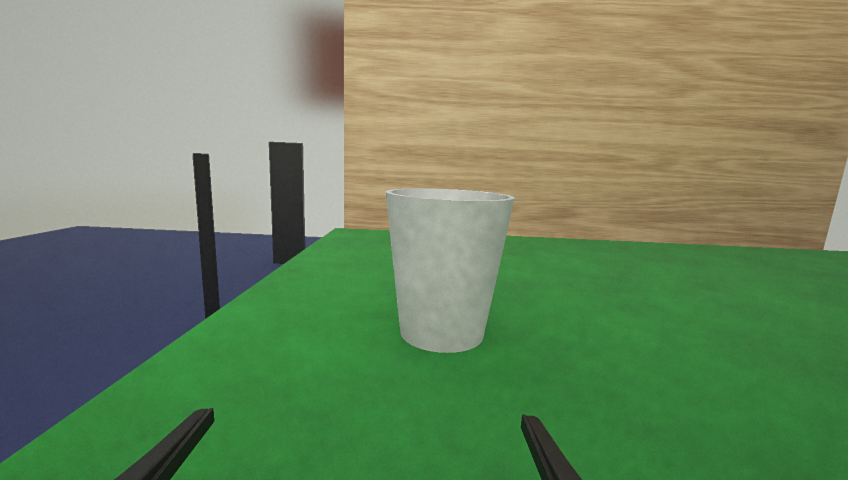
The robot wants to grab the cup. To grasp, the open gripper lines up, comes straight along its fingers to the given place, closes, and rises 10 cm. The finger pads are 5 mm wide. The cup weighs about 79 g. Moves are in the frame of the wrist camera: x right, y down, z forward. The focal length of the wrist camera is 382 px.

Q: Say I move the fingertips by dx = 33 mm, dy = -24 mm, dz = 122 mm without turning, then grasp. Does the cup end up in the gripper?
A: No.

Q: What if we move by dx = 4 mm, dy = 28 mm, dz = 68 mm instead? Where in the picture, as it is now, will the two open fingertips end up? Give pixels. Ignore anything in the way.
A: (303, 408) and (493, 412)

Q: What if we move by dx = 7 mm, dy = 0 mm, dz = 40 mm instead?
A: (287, 368) and (513, 373)

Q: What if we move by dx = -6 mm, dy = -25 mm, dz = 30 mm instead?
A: (243, 307) and (485, 315)

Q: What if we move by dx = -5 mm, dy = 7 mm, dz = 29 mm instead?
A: (245, 397) and (488, 402)

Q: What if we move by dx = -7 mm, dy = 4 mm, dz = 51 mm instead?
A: (263, 368) and (474, 374)

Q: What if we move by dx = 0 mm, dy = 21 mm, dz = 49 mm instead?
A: (278, 412) and (491, 416)

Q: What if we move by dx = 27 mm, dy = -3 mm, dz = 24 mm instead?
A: (330, 373) and (580, 379)

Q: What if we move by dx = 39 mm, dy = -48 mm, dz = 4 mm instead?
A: (354, 247) and (645, 258)
